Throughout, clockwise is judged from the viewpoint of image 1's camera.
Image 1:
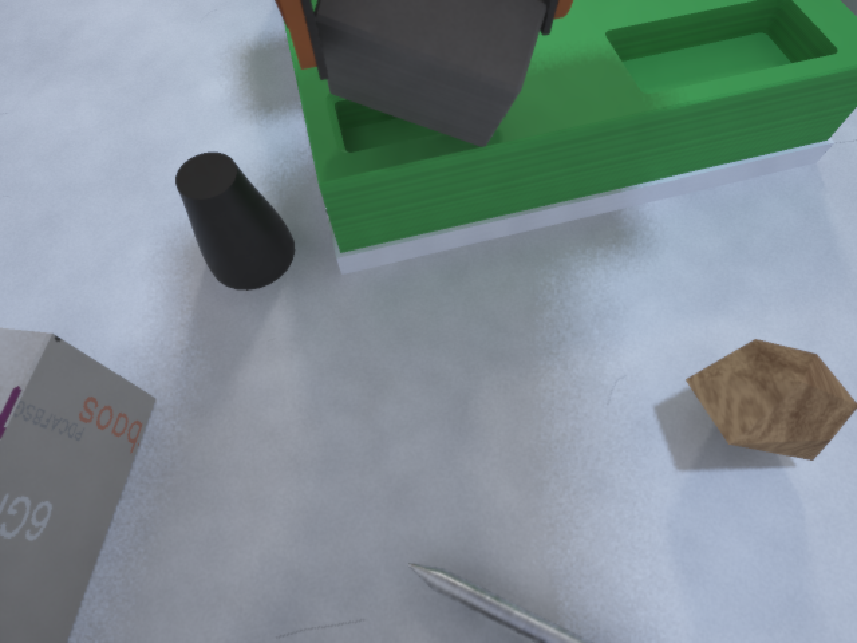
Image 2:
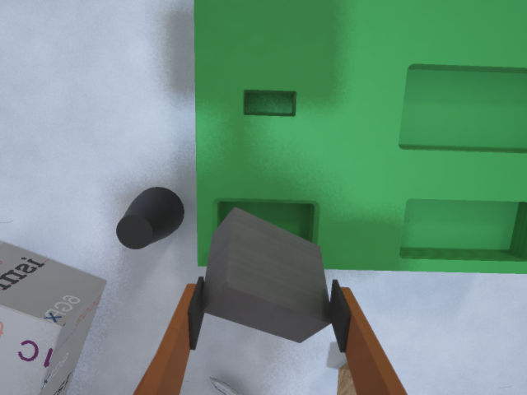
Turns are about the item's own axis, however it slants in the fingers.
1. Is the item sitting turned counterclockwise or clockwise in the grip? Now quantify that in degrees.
31.2° clockwise
